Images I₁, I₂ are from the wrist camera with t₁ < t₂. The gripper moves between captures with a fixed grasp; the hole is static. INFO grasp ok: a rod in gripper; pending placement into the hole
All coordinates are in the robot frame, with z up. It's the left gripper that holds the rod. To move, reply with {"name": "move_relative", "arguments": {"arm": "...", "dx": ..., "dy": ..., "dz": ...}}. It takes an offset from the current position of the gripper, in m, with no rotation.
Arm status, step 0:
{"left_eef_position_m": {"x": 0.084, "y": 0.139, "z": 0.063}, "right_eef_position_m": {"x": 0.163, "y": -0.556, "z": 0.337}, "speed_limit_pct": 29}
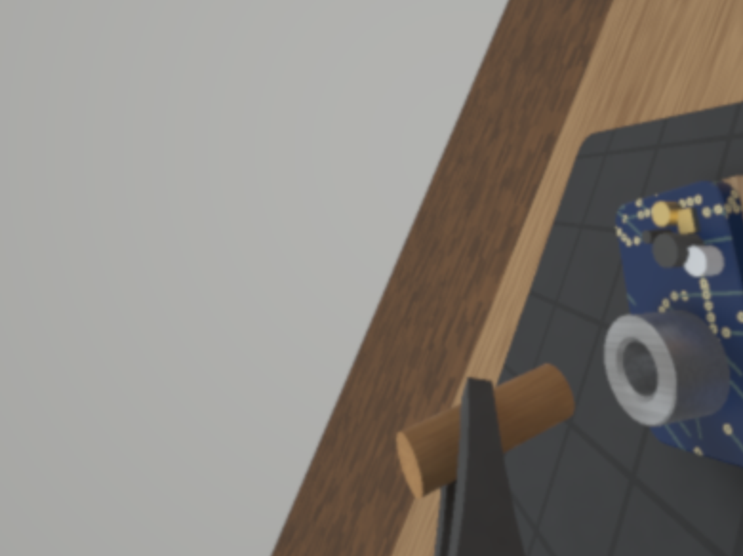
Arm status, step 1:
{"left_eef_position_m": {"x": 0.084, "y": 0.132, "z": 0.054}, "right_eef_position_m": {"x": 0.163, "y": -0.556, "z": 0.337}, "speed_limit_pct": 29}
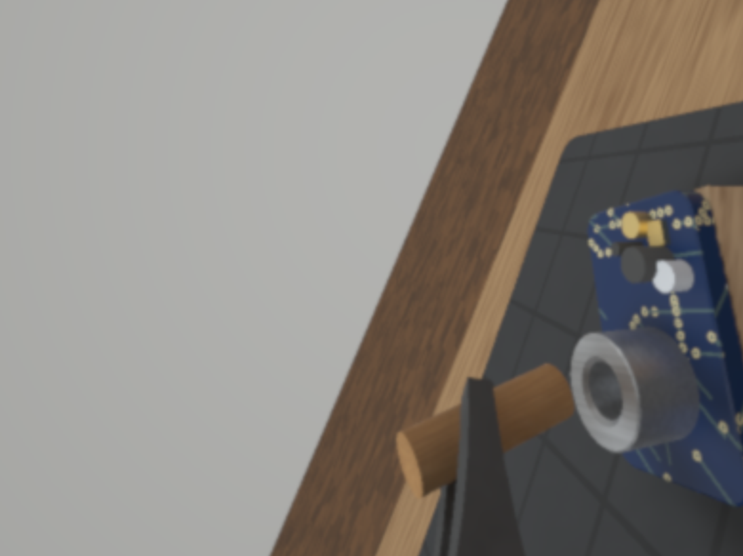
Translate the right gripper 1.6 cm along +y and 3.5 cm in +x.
{"name": "move_relative", "arguments": {"arm": "right", "dx": 0.035, "dy": 0.016, "dz": 0.000}}
